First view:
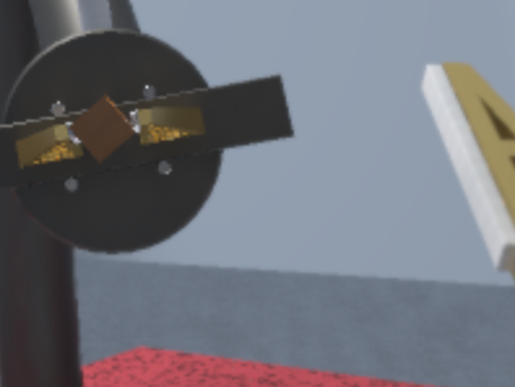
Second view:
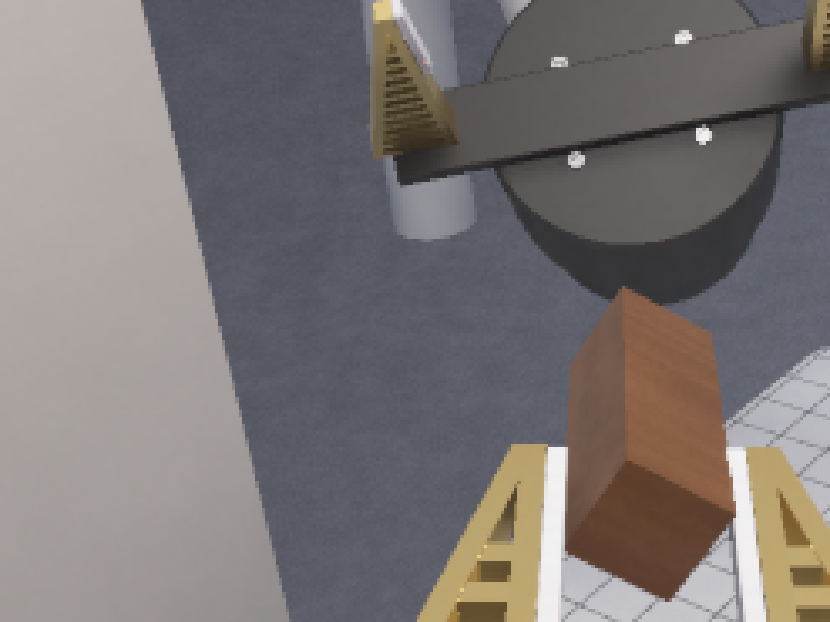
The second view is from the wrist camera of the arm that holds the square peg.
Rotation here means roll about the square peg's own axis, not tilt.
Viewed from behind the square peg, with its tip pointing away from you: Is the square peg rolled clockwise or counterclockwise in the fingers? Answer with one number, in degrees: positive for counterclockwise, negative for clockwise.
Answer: -30
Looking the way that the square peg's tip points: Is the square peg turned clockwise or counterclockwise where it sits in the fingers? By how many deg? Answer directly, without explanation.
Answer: Clockwise, 30°
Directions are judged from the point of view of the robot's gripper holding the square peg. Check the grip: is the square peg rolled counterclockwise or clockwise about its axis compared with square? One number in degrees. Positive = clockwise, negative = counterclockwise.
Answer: 30
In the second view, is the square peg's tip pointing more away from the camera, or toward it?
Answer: Away
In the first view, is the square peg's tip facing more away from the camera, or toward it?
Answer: Toward
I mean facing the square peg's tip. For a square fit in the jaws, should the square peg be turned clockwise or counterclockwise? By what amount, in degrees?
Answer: Clockwise, 30°
